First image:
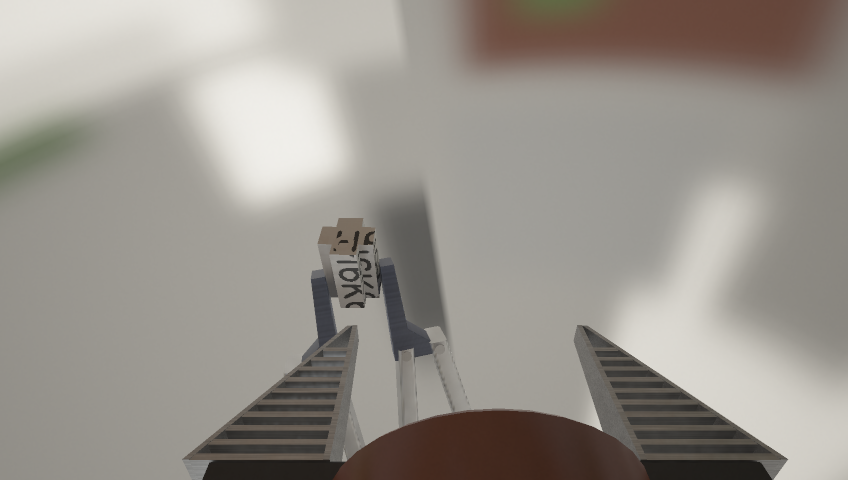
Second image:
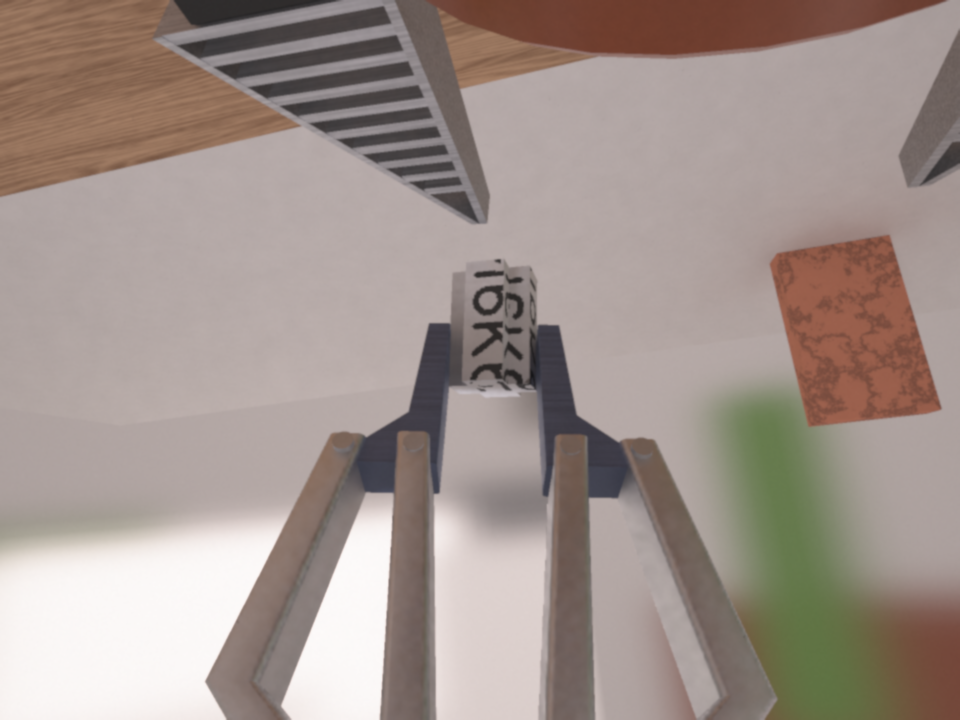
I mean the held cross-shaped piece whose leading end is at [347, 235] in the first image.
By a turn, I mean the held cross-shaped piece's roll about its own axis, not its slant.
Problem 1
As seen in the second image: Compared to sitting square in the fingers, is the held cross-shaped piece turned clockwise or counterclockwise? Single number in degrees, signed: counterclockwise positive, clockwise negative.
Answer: +15
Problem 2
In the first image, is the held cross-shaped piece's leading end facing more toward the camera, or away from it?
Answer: toward
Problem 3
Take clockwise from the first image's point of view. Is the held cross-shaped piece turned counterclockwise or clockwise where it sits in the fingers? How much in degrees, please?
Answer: clockwise, 15°
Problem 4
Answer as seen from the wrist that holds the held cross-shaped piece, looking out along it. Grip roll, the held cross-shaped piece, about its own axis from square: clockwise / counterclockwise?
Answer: counterclockwise
